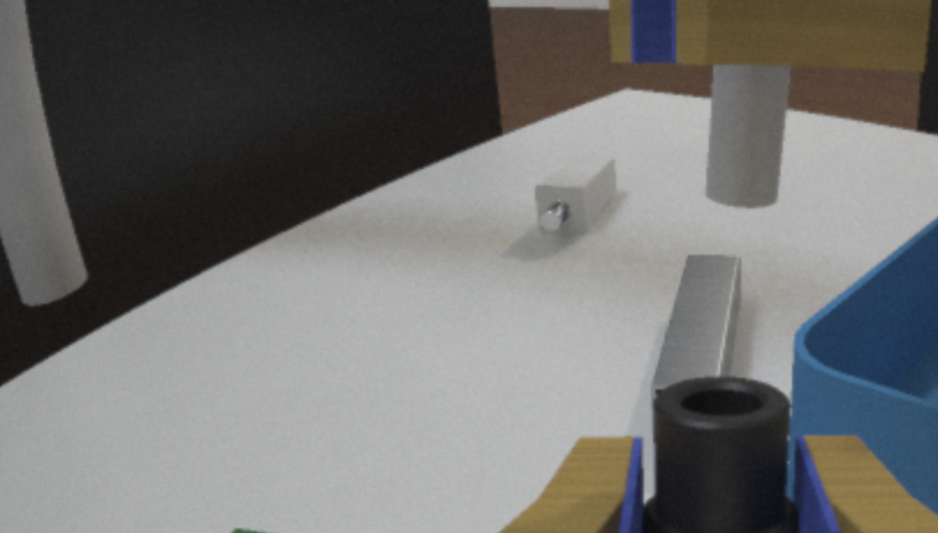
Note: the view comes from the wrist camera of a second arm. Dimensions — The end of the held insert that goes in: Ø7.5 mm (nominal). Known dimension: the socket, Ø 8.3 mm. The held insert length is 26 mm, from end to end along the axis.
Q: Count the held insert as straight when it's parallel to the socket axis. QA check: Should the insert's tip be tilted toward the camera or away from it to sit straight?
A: The tip should be tilted 9.6° toward the camera.
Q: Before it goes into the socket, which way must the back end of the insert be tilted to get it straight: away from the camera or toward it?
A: The back end must be tilted 9.6° away from the camera.
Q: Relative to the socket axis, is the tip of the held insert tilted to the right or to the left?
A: Left
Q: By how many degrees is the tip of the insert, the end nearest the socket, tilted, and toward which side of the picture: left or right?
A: 4.2° to the left
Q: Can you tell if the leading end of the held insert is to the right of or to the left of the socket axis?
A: Right
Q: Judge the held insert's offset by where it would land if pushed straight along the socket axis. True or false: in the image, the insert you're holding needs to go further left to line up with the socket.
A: True
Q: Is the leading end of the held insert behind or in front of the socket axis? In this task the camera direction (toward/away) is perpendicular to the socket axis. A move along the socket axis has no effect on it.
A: Behind
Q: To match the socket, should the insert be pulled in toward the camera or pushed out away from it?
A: Pulled in
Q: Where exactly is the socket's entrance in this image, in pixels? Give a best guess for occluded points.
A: (721, 398)
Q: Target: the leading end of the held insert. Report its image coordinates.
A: (741, 195)
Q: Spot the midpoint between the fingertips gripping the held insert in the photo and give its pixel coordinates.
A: (759, 63)
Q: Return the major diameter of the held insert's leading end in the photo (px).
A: 72
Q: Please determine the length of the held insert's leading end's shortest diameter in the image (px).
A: 23
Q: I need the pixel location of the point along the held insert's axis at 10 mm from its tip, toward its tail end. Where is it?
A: (749, 103)
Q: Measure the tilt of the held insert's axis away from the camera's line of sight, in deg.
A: 71.5
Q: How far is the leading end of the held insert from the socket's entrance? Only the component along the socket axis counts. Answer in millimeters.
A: 19.2 mm
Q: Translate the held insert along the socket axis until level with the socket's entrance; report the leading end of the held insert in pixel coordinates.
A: (739, 368)
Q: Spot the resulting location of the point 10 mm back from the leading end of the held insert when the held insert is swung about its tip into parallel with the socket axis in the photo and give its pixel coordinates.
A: (741, 100)
